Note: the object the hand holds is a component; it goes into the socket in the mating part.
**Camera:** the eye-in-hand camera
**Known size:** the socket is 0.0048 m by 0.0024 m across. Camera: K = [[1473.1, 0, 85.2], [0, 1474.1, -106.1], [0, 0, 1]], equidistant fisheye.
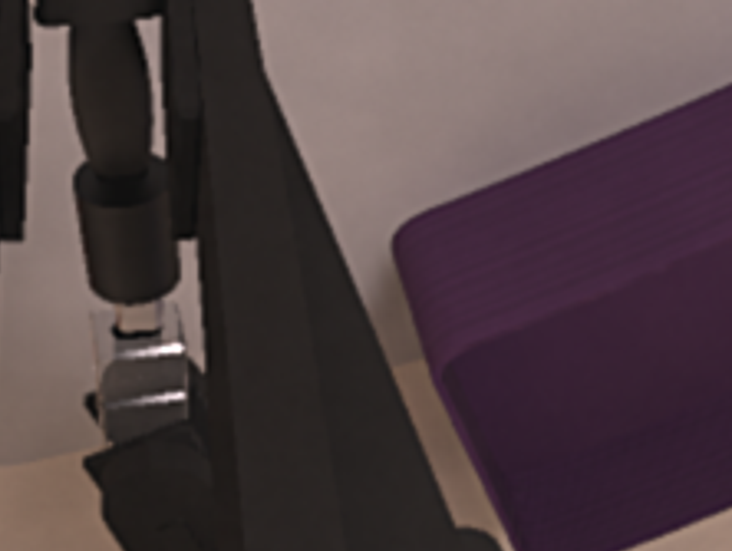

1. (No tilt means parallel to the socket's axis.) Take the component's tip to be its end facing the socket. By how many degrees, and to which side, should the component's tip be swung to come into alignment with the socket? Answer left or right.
2.6 degrees, left

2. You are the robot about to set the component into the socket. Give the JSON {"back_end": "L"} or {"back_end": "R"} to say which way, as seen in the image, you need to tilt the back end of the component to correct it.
{"back_end": "R"}

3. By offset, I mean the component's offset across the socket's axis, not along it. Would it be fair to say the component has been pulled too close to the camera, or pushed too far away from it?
pulled

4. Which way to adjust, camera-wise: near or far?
Far.

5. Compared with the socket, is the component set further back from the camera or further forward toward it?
Further forward
